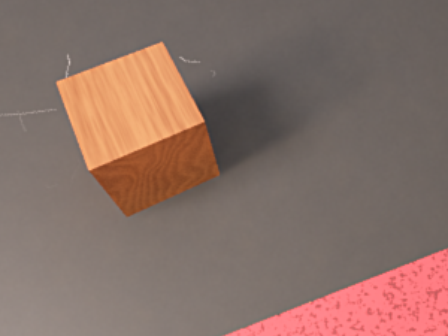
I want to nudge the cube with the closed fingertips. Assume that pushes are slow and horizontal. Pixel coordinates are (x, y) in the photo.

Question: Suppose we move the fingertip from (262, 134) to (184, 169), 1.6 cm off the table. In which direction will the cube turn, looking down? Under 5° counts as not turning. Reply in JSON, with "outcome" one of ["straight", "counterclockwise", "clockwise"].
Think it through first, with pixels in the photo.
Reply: In the photo, it goes mostly left.
The center of mass is at (144, 132). Projected to the push's height, it's at (148, 141).
The push's line passes below the center of mass.
Pushing left, below the center of mass, turns it clockwise.
Answer: {"outcome": "clockwise"}
